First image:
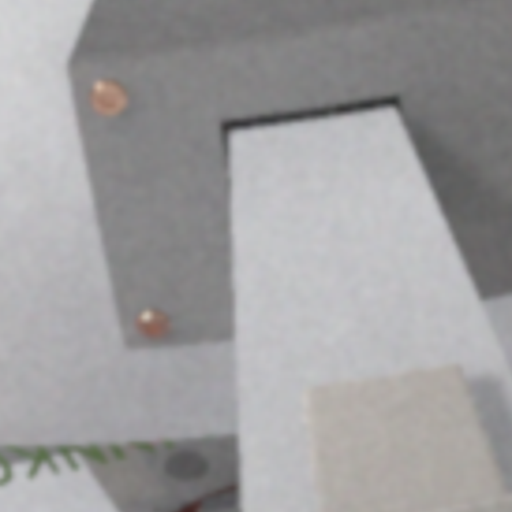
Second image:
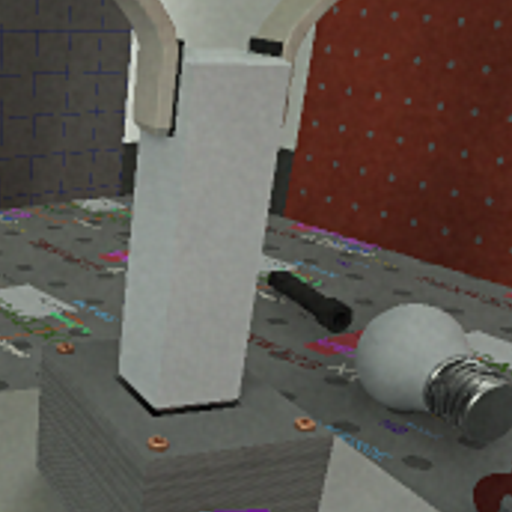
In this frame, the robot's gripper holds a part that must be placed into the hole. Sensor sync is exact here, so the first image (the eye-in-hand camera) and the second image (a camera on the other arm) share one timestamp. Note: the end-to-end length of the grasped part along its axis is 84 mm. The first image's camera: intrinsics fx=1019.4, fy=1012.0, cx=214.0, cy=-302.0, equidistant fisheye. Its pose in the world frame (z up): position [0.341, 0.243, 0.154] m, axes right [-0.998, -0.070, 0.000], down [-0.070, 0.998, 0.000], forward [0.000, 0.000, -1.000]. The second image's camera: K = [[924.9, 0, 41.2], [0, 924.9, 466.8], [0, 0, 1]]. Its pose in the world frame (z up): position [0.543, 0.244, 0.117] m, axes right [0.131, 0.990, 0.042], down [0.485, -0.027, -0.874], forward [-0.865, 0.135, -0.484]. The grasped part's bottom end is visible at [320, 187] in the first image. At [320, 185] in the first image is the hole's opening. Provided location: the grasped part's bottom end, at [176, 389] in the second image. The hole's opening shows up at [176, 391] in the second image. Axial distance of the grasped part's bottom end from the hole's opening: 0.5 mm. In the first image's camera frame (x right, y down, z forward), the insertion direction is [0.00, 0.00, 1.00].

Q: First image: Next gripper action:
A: It's lined up and straight, so guide it straight in.
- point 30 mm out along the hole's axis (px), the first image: [343, 291]
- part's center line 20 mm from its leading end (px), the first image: [334, 254]
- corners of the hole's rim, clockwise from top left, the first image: [219, 120], [400, 94], [414, 243], [243, 269]
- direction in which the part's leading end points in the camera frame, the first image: [0.00, 0.00, 1.00]
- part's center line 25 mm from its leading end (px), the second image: [187, 301]
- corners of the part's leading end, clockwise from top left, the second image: [123, 377], [193, 370], [231, 401], [157, 410]
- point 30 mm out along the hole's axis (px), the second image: [189, 284]
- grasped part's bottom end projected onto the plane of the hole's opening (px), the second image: [176, 391]
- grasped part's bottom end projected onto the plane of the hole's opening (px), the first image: [320, 185]
